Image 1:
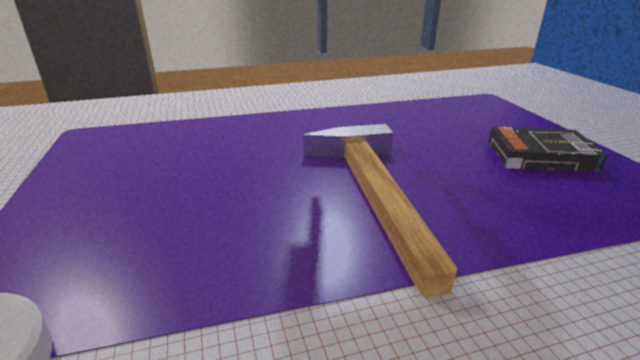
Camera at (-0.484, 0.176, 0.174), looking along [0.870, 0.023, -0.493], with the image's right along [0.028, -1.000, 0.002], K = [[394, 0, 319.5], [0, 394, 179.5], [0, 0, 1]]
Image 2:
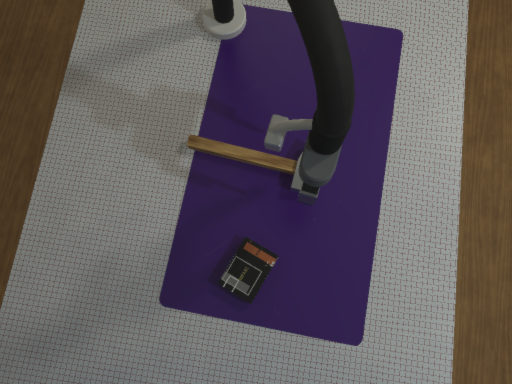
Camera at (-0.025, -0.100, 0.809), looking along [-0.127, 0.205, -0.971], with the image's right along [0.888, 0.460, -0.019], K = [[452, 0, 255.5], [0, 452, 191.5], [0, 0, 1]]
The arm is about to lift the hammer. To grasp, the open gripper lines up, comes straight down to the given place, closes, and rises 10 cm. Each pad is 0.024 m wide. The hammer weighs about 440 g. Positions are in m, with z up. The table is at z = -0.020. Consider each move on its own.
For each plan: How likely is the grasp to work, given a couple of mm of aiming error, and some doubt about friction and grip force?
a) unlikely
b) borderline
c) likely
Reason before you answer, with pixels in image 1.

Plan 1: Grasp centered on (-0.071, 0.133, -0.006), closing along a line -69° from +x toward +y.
Open fingertips: (322, 145) and (409, 132)
Their height above the table: 0.014 m
Way in: a finger hits the hammer at (319, 132).
Answer: a

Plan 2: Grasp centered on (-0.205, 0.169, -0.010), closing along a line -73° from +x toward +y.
Open fingertips: (274, 216) and (396, 198)
Their height above the table: 0.010 m
Way in: a finger hits the hammer at (405, 195).
Answer: a

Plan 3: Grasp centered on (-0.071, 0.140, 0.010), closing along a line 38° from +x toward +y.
Open fingertips: (332, 112) and (398, 141)
Their height above the table: 0.030 m
Way in: clear.
Between the pads: nothing. They close 0.005 m short of it.
Answer: a
